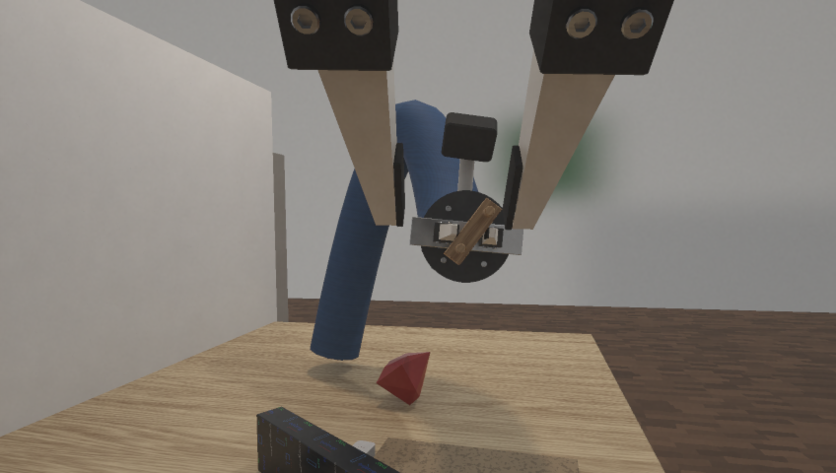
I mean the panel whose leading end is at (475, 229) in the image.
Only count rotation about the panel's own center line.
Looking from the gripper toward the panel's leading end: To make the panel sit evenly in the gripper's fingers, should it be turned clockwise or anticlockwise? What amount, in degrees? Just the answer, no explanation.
32° clockwise
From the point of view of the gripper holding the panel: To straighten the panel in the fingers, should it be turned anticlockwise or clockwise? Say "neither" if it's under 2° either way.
Clockwise
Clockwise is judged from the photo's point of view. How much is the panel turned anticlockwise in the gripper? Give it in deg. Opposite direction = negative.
-32
